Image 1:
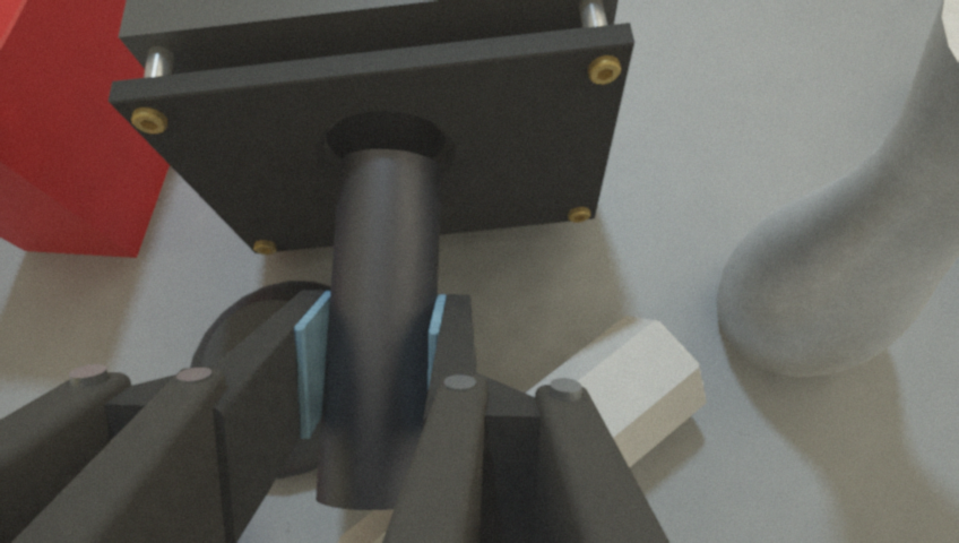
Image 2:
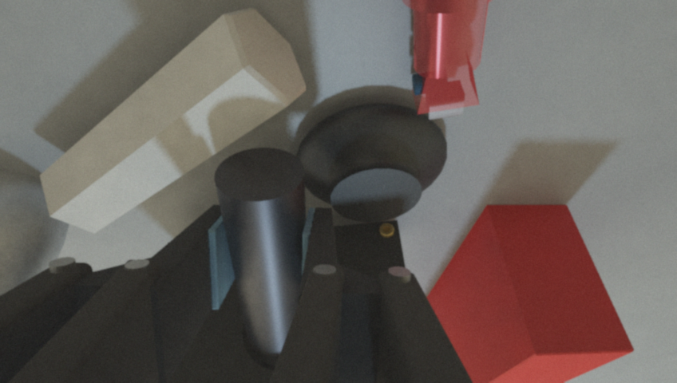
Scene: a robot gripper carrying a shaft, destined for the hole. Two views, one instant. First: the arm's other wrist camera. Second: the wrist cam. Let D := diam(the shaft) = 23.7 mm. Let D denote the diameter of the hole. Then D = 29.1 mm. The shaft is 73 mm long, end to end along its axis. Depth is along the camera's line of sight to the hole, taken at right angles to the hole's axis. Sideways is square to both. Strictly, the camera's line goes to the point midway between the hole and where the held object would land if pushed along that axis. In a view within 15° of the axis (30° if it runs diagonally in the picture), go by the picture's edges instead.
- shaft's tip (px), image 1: [391, 168]
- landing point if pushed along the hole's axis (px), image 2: [280, 330]
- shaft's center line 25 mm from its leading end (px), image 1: [385, 273]
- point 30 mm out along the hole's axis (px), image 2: [267, 296]
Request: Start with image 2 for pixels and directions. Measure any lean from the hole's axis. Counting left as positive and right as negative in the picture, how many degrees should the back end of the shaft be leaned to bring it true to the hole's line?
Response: 13°
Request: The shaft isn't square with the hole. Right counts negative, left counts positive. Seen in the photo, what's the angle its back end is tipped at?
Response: -13°
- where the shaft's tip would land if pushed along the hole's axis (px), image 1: [391, 151]
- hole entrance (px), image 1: [387, 156]
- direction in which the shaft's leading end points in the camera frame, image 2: [-0.02, 0.77, 0.64]
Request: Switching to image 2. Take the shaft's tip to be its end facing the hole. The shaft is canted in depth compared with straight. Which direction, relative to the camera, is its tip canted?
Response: Toward the camera
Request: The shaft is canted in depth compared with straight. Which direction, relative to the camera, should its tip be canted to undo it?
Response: Away from the camera
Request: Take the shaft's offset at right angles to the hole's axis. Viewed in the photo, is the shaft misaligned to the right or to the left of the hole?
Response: Left
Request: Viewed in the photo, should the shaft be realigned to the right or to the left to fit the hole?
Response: Right
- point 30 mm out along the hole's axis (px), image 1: [389, 270]
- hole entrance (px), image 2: [284, 325]
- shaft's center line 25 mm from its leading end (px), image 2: [273, 285]
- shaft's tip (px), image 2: [278, 326]
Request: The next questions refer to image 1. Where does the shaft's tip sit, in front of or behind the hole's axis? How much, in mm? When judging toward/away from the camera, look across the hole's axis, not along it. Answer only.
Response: 1.9 mm in front
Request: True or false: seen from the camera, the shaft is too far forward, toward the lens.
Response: True
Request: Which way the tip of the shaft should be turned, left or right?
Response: It should be turned to the left.
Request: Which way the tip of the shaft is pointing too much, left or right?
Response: It points too much to the right.
